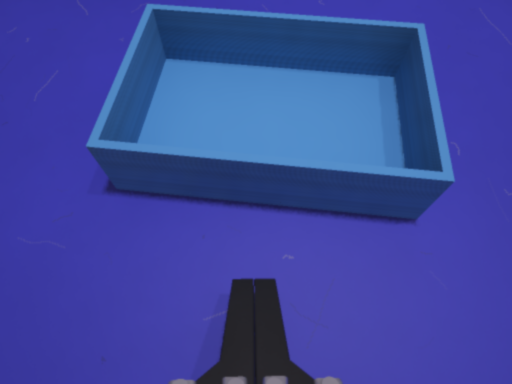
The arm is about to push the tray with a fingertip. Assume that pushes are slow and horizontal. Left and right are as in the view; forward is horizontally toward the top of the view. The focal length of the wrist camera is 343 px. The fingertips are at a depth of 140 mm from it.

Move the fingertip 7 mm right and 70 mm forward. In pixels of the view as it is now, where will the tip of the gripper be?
(268, 152)

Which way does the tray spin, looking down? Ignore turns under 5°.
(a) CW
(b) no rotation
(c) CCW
b
